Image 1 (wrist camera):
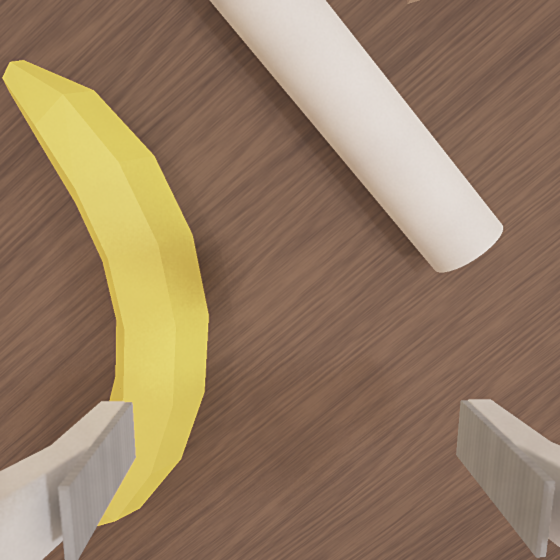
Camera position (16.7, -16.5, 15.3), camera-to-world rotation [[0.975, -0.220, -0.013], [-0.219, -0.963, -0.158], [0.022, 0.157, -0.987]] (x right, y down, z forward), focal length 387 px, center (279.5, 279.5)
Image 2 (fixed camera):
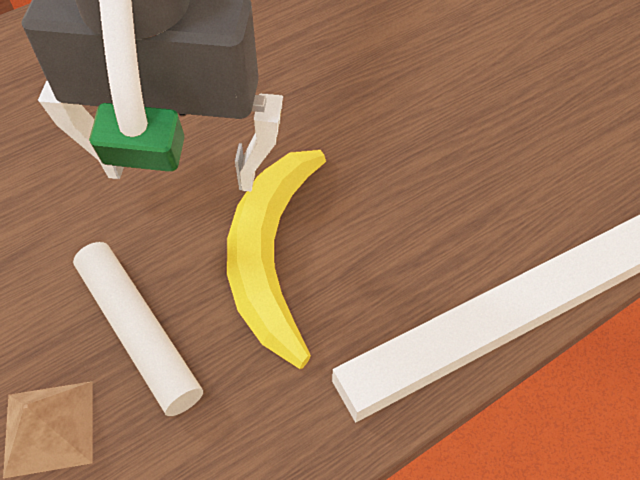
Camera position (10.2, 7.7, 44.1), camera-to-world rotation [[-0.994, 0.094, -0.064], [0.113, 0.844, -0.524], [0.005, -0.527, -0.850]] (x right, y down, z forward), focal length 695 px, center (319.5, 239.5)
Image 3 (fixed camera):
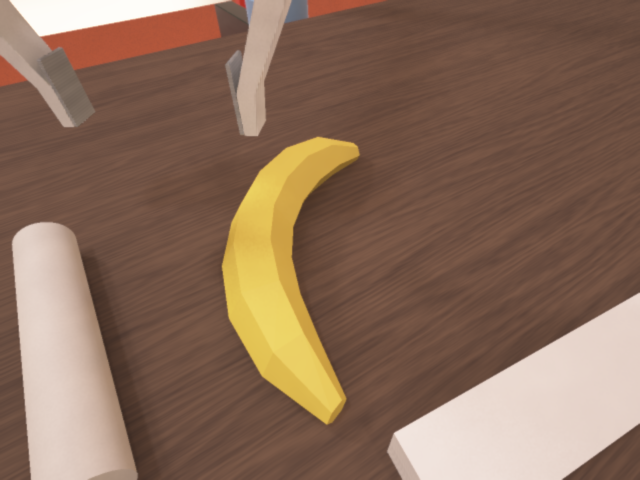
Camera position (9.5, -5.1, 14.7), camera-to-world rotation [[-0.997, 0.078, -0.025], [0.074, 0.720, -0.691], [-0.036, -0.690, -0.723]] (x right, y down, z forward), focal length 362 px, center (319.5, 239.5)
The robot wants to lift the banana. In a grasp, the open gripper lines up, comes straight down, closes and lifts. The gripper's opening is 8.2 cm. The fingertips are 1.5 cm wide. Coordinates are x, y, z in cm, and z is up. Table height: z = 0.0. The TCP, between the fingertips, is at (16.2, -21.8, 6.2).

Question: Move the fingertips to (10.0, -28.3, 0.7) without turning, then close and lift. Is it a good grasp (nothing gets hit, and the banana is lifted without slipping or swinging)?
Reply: No

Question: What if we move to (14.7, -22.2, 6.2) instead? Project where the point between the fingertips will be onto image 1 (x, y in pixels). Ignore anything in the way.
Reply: (247, 453)

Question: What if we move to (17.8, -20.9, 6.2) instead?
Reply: (355, 381)

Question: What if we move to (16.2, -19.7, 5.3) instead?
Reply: (280, 340)
